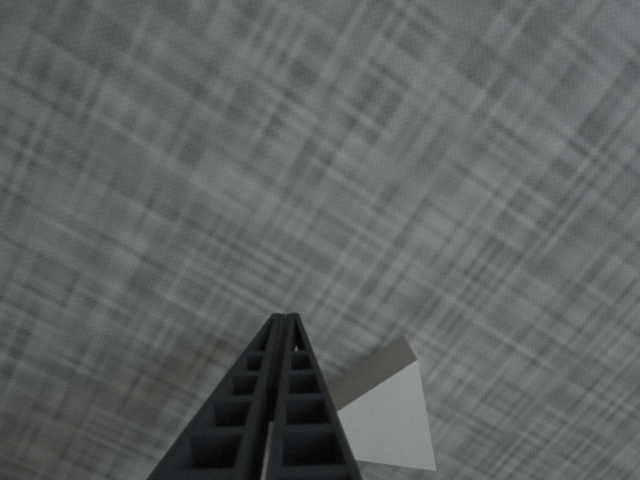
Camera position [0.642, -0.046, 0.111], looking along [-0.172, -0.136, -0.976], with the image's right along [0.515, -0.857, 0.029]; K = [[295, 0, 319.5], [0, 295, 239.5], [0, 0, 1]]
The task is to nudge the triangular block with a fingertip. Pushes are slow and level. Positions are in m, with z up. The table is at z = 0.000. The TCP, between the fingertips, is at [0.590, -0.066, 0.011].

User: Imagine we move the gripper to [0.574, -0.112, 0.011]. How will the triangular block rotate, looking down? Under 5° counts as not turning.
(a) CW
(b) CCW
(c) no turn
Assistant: c
